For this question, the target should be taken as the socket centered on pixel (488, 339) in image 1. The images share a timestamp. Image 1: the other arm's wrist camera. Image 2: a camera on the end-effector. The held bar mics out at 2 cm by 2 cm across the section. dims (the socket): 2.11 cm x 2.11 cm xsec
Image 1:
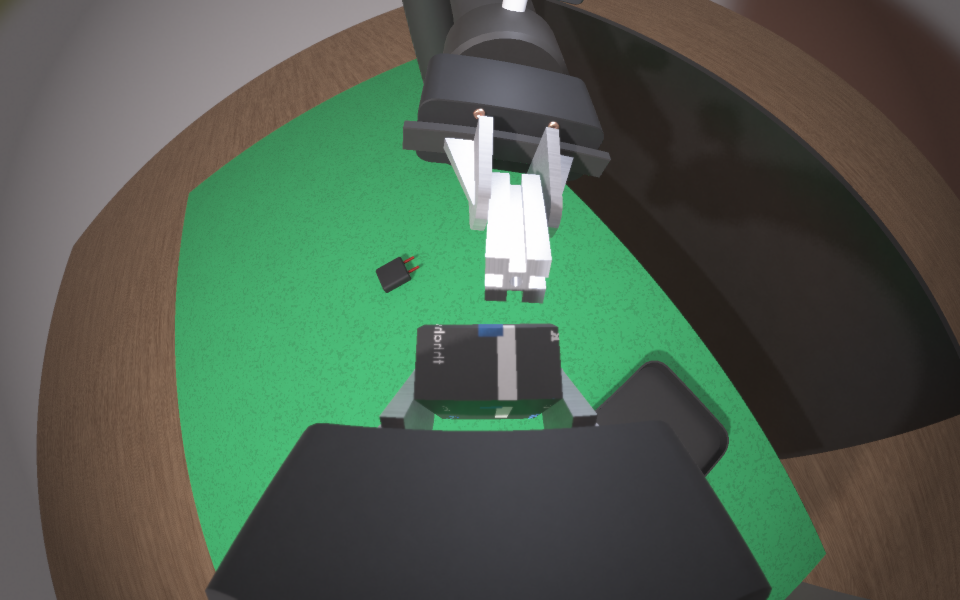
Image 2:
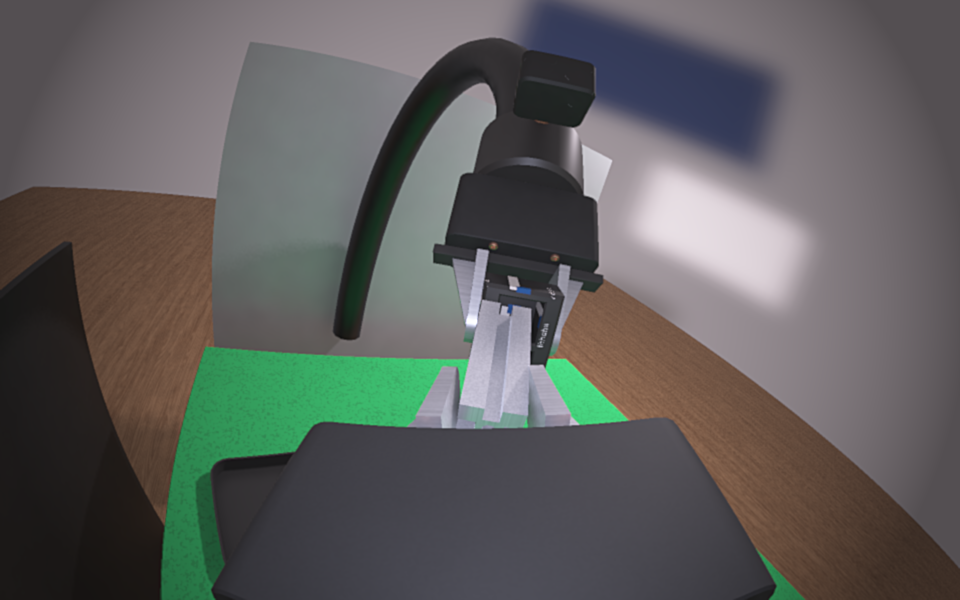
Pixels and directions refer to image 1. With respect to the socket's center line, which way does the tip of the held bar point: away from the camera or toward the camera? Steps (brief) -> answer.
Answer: Tip at (516, 281)
50 mm back along its center line: (514, 197)
If it were straight, that would be at (509, 168)
The difference has a component of 24.5 px away from the camera
At about 1.62 px/mm, that's 24.5 / 1.62 = 15.1 mm
Its rear end leans asin(15.1 / 50) = 18° that way, so its tip points toward the camera
Answer: Toward
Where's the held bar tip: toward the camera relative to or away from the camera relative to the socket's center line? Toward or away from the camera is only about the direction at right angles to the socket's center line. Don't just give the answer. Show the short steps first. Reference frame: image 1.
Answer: Image 1: tip at (516, 281), socket at (488, 339)
Image 2: tip at (502, 323), socket at (518, 320)
Let g be the gap along the axis, d the offset away from image 1's camera, and s the offset to the right in image 1
s ≈ 9.2 mm
In image 1 it looks 18.2 mm out along the axis: 0.95 g - 0.3 d + 0.01 s = 18.2
In image 2 it looks -0.2 mm out along the axis: 0.37 g + 0.84 d - 0.4 s = -0.2
Solving: g = 17.9 mm, d = -3.7 mm
Answer: Toward
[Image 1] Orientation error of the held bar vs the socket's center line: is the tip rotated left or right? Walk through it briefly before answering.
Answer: Tip at (516, 281)
50 mm back along its center line: (514, 197)
If it were straight, that would be at (509, 168)
The difference has a component of 4.6 px right
At about 2.44 px/mm, that's 4.6 / 2.44 = 1.9 mm
Its rear end leans asin(1.9 / 50) = 2° that way, so its tip points left
Answer: Left
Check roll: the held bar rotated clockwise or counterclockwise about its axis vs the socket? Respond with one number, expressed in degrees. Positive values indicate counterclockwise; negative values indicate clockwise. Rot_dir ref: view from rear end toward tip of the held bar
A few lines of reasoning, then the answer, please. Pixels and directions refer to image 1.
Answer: Across its tip, its midline runs from (484, 280) to (547, 283)
Matched to the socket, that would run from (484, 280) to (547, 282)
So it's rolled about 1° counterclockwise
Answer: 1
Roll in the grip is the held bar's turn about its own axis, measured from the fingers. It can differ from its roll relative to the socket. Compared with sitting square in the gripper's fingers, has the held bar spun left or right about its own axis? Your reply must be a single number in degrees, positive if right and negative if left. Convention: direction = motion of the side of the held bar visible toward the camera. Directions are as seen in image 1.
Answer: -9
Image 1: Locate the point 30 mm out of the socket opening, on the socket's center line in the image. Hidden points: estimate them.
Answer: (487, 255)
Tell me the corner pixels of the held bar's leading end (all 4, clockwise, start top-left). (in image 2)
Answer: (482, 299), (531, 308), (521, 345), (476, 337)
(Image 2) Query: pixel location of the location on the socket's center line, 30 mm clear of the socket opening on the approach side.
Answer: (524, 348)
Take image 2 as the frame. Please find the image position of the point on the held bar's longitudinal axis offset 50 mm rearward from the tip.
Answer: (489, 421)
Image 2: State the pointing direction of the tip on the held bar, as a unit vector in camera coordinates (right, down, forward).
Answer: [0.13, -0.56, 0.82]
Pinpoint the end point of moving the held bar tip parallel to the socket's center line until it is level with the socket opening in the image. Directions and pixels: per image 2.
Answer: (501, 309)
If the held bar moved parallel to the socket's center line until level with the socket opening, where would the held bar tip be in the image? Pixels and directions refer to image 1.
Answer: (518, 334)
